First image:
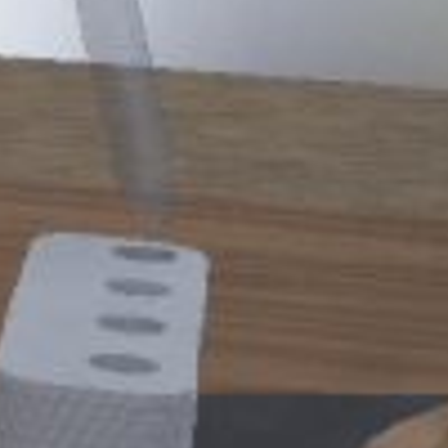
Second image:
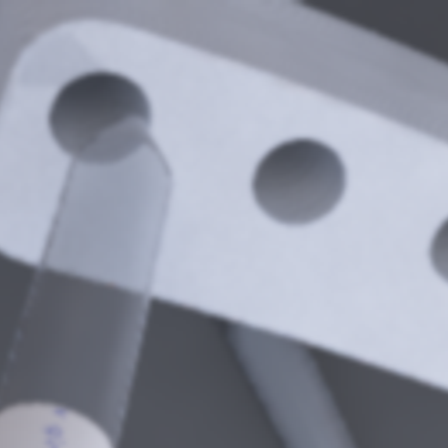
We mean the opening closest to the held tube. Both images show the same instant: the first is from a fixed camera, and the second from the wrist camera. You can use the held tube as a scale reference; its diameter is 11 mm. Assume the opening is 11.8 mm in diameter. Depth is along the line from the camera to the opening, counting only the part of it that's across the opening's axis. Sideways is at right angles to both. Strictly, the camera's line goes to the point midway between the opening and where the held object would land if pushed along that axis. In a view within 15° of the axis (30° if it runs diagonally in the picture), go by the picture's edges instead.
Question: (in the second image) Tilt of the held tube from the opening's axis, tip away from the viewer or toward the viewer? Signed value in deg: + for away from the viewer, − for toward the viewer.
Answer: -4

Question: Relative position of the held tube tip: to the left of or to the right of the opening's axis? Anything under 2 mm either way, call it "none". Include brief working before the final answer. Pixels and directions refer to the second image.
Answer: Tip at (134, 125), opening at (100, 118)
Gap along the axis ≈ 5.0 mm
Pushed straight in, it lands at (125, 108)
Its miss has a component of 26.4 px to the right
Scale that way ≈ 8.78 px/mm
Offset = 26.4 / 8.78 = 3.0 mm
Answer: Right
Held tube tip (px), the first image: (158, 231)
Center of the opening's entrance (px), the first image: (145, 254)
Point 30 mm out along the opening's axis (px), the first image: (158, 95)
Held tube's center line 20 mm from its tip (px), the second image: (105, 237)
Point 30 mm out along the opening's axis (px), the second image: (155, 240)
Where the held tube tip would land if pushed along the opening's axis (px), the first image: (156, 258)
